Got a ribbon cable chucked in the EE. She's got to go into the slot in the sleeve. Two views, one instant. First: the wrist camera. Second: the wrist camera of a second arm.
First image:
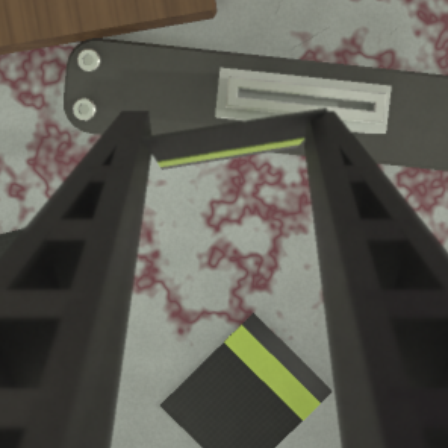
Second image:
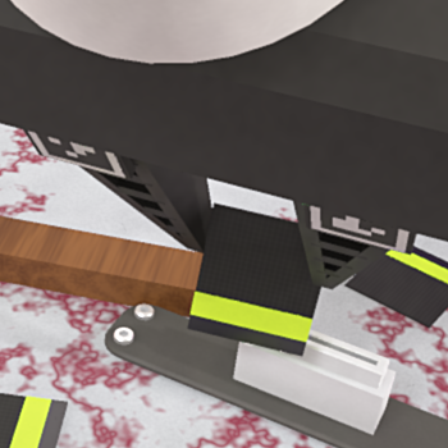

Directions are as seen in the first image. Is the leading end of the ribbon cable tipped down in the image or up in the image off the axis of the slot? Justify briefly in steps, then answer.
Leading end at [229, 156]
30 mm back along its center line: [234, 126]
If it were straight, that would be at [230, 164]
The difference has a component of 38.1 px up in the image
At about 6.78 px/mm, that's 38.1 / 6.78 = 5.6 mm
Its back end leans asin(5.6 / 30) = 11° that way, so its leading end points down in the image
Final answer: down
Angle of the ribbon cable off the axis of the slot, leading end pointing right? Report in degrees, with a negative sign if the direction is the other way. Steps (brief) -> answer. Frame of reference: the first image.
Leading end at [229, 156]
30 mm back along its center line: [234, 126]
If it were straight, that would be at [230, 164]
The difference has a component of 4.6 px right
At about 6.76 px/mm, that's 4.6 / 6.76 = 0.7 mm
Its back end leans asin(0.7 / 30) = 1° that way, so its leading end points left
Final answer: -1
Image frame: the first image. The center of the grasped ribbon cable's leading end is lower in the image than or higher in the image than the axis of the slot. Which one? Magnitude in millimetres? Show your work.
Leading end at [229, 156], slot at [306, 99]
Gap along the axis ≈ 2.8 mm
Pushed straight in, it lands at [229, 156]
Its miss has a component of 56.6 px down in the image
Scale that way ≈ 4.93 px/mm
Offset = 56.6 / 4.93 = 11.5 mm
Final answer: lower, 11.5 mm
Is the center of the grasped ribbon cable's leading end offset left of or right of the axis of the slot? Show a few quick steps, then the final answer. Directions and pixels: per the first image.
Leading end at [229, 156], slot at [306, 99]
Gap along the axis ≈ 2.8 mm
Pushed straight in, it lands at [229, 156]
Its miss has a component of 77.3 px left
Scale that way ≈ 4.9 px/mm
Offset = 77.3 / 4.9 = 15.8 mm
Final answer: left
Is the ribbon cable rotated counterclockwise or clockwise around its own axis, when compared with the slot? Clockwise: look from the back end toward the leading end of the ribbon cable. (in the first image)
counterclockwise
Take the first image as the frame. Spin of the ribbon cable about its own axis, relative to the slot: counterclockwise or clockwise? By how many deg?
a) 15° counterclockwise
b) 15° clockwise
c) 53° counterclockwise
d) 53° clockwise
a
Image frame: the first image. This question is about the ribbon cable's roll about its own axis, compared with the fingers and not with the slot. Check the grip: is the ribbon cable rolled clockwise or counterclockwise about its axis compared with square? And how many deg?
counterclockwise, 10°
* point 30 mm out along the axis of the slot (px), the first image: [334, 88]
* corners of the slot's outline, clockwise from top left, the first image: [238, 87], [375, 102], [374, 111], [237, 96]
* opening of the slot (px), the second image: [320, 341]
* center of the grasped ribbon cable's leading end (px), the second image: [244, 341]
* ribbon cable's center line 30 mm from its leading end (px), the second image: [272, 225]
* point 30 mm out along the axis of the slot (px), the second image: [344, 238]
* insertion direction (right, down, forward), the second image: [-0.10, 0.81, 0.58]
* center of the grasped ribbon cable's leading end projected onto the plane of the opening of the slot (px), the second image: [243, 350]
